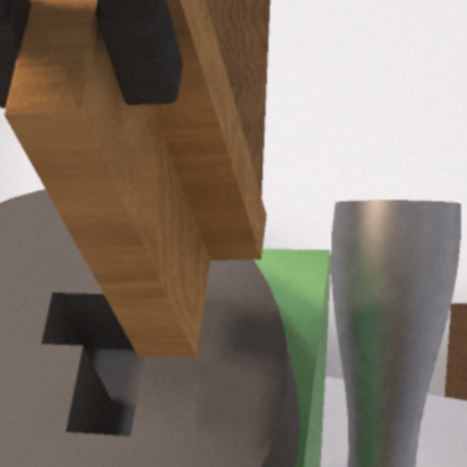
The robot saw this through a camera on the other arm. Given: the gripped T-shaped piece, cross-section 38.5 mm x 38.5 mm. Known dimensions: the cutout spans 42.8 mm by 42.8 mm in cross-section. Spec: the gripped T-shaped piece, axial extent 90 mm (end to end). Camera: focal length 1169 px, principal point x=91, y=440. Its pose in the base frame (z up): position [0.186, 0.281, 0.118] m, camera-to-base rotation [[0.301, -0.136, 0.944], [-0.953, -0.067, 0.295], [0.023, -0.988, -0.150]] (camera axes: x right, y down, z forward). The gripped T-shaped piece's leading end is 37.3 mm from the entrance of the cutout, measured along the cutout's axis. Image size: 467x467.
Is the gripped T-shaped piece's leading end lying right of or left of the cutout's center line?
Right
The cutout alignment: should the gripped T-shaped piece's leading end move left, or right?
Left
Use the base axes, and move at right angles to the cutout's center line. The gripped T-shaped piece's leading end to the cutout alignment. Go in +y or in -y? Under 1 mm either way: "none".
+y
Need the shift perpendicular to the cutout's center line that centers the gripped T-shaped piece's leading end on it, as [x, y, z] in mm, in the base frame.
[-1.4, 25.6, -2.2]
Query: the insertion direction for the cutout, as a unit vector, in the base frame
[0.86, 0.00, -0.52]
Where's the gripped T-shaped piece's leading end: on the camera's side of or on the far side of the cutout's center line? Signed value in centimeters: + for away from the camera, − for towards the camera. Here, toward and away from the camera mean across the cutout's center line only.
-1.0
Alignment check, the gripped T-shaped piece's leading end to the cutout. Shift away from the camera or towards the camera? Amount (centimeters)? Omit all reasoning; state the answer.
1.0 cm away
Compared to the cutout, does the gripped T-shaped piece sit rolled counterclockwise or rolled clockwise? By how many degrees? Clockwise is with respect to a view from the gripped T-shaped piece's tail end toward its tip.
1° counterclockwise
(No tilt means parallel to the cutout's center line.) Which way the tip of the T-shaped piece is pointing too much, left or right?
It points too much to the right.
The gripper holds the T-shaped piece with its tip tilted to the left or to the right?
The tip is tilted to the right.
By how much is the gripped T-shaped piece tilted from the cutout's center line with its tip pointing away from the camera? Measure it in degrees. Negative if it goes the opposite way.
-1
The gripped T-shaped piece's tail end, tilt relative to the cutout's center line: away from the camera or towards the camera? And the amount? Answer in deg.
1° away
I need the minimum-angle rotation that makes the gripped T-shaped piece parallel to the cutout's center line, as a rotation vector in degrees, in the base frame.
[1, 0, 2]
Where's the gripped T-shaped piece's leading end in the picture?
x=179, y=287
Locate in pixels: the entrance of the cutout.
x=111, y=362
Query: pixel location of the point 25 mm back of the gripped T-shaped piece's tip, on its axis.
x=153, y=229
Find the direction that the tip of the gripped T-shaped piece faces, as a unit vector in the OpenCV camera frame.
[0.29, 0.40, 0.87]
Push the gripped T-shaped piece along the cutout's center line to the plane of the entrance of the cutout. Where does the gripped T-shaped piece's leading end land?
x=204, y=358
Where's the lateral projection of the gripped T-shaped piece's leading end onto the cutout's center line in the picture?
x=76, y=293
